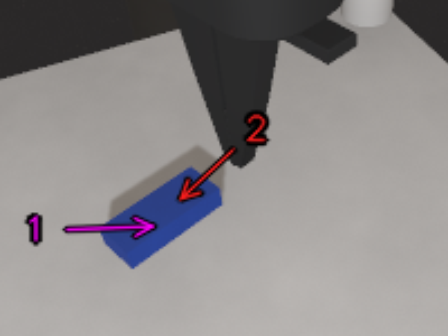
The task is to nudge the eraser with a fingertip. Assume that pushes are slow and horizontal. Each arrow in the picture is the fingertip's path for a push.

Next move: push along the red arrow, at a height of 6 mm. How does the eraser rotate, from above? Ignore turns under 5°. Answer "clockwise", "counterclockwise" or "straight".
straight
